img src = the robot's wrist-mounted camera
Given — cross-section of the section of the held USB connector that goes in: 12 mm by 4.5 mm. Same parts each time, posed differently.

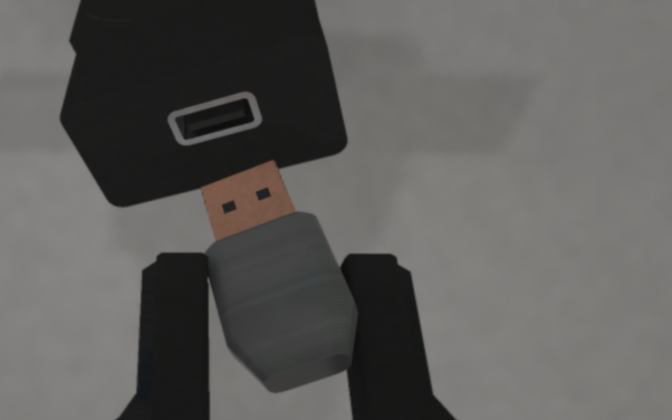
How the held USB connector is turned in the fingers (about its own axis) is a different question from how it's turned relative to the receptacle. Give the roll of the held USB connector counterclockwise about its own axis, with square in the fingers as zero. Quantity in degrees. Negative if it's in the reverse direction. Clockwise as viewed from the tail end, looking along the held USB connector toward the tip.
18.9

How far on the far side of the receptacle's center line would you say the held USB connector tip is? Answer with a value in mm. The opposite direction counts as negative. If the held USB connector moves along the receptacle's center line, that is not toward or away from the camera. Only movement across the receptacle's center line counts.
2.8

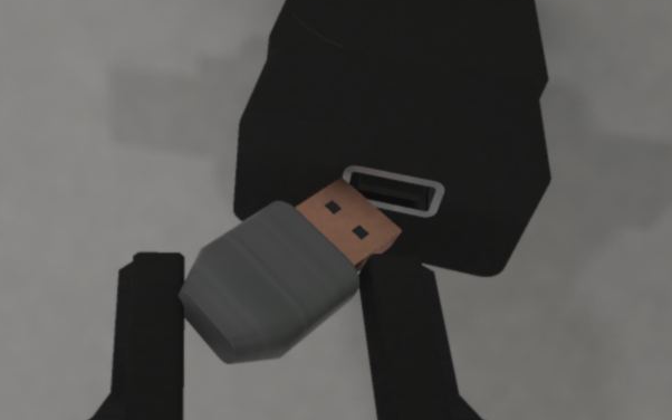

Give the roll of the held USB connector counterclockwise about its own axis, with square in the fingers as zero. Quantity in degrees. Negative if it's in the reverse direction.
-12.1

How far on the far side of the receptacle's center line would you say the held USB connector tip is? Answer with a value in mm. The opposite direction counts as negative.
-0.5

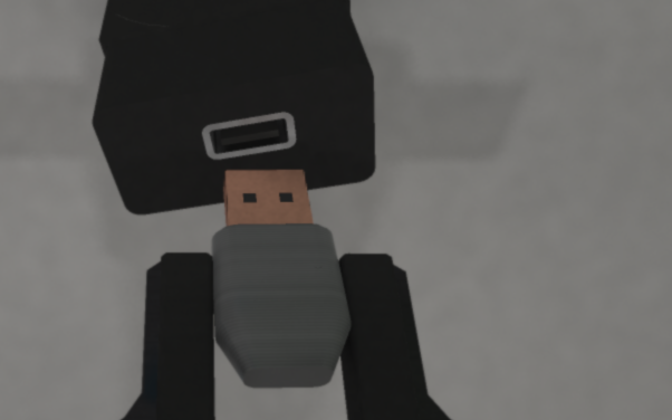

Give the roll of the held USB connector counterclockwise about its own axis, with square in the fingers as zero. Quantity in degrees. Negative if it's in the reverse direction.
-0.1

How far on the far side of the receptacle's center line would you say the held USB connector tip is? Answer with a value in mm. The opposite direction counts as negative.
0.9

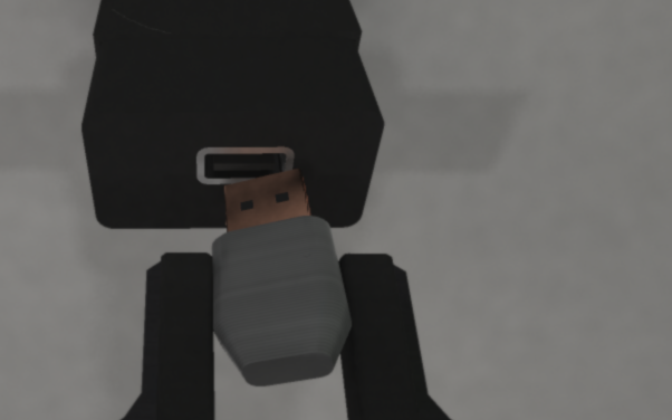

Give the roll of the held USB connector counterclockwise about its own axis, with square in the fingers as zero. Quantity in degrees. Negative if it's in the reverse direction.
18.1

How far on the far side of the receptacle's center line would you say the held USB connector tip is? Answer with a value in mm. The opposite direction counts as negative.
2.7

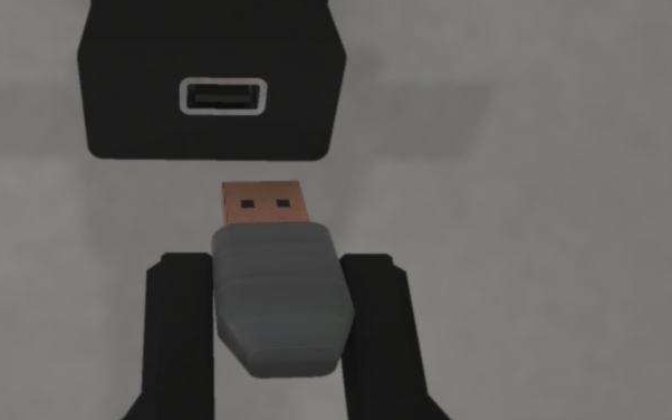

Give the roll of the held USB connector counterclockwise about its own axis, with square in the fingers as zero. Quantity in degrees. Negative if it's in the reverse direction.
0.0

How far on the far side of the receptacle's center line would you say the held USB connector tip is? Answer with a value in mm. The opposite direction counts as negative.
6.2

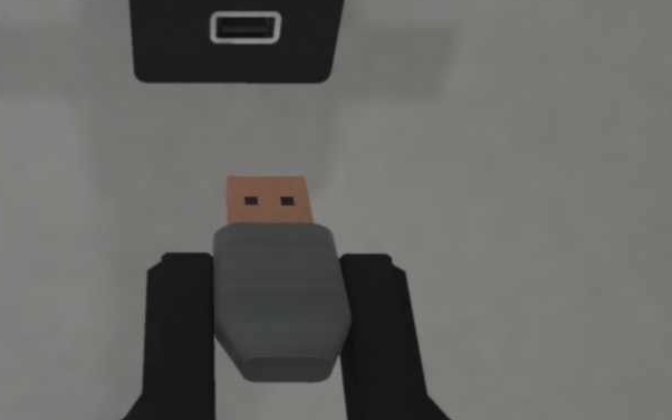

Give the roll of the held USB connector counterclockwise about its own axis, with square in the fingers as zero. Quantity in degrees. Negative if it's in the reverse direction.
0.0

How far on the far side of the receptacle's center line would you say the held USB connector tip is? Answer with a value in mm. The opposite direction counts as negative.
0.0

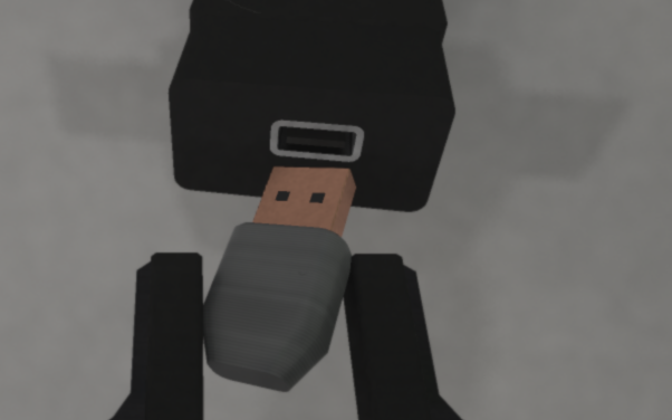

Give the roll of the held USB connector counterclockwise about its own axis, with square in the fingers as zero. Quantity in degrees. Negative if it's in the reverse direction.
25.0

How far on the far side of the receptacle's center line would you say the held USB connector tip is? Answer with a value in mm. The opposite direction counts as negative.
-2.3

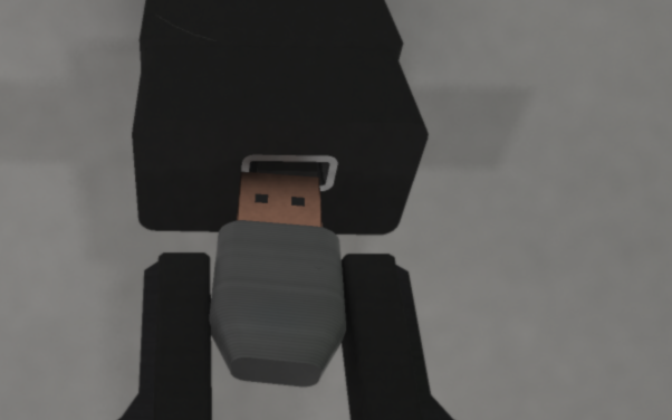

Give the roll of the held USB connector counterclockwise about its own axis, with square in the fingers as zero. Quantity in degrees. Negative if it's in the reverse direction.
0.1

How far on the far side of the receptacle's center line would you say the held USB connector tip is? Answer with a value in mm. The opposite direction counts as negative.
-1.1
